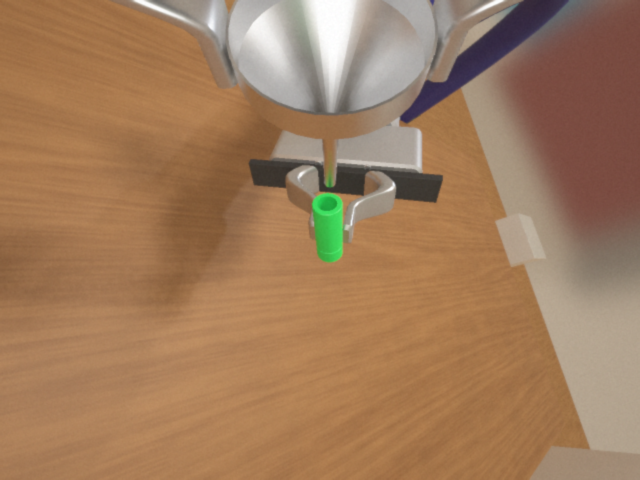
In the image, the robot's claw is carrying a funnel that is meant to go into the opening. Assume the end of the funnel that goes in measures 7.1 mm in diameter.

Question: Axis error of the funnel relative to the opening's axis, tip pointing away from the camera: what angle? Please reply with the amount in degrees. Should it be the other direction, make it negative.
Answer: 20
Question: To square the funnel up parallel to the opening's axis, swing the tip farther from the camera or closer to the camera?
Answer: Closer
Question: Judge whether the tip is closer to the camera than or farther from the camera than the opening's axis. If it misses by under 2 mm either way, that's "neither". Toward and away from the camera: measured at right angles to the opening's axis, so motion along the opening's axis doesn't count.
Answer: Farther
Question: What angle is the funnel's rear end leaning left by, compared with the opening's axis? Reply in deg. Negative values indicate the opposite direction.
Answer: -1
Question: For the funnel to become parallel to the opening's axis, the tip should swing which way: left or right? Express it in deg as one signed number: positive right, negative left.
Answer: 1
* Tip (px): (330, 182)
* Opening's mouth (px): (327, 203)
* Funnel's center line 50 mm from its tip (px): (330, 122)
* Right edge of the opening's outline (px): (337, 203)
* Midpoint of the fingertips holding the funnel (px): (330, 66)
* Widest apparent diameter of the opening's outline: 20 px
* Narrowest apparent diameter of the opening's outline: 15 px
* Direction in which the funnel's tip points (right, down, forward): [0.02, 0.30, 0.95]
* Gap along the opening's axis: 10.8 mm
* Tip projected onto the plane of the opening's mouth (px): (330, 197)
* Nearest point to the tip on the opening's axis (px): (326, 189)
